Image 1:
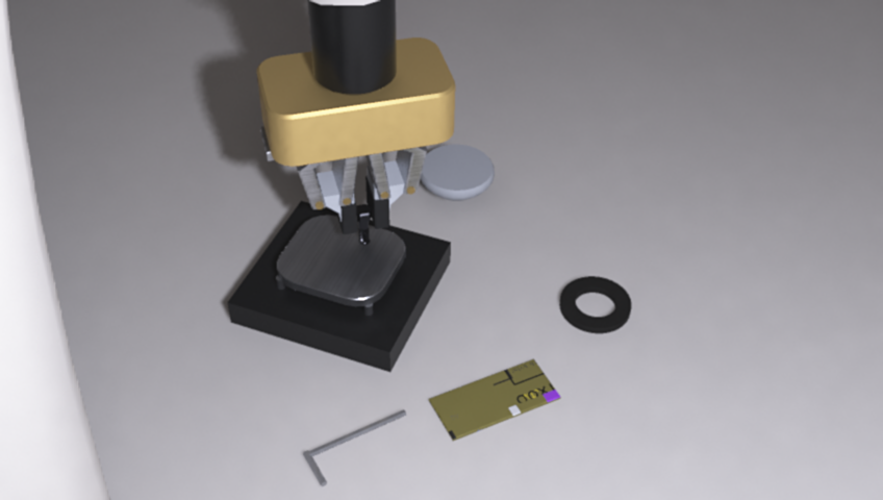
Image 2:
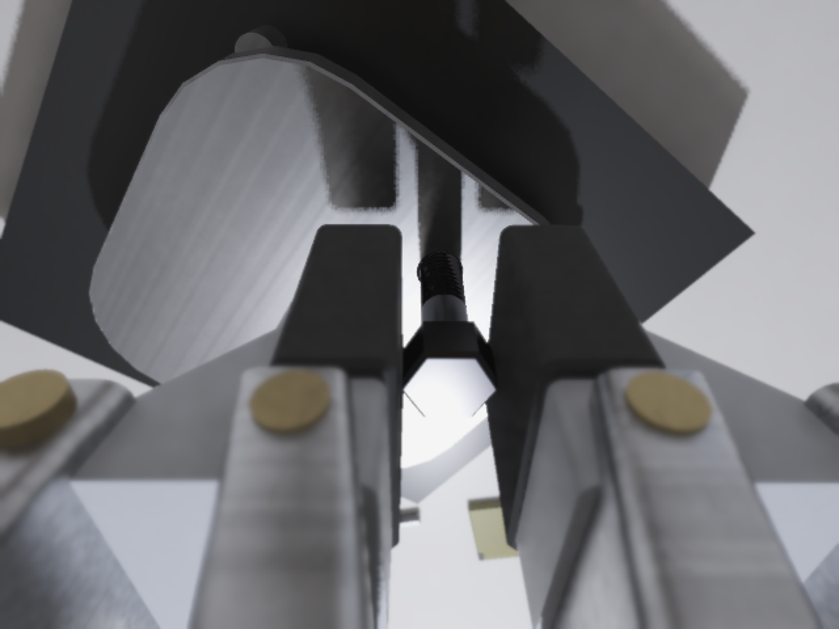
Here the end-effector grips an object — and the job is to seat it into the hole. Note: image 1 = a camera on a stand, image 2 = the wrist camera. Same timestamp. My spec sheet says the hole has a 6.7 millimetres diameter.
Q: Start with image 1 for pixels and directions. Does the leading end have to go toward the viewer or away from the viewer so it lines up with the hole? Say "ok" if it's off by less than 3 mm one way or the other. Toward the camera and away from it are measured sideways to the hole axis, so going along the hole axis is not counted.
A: ok
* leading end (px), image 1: (364, 240)
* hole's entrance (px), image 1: (364, 240)
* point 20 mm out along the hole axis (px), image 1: (363, 215)
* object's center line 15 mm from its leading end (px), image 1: (363, 221)
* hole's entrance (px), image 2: (439, 271)
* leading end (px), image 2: (440, 268)
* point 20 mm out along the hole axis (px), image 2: (446, 366)
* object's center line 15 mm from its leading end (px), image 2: (445, 334)
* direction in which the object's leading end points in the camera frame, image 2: [0.00, -0.57, 0.82]
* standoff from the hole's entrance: 0.1 mm
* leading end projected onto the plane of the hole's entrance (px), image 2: (440, 268)
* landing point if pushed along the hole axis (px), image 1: (364, 240)
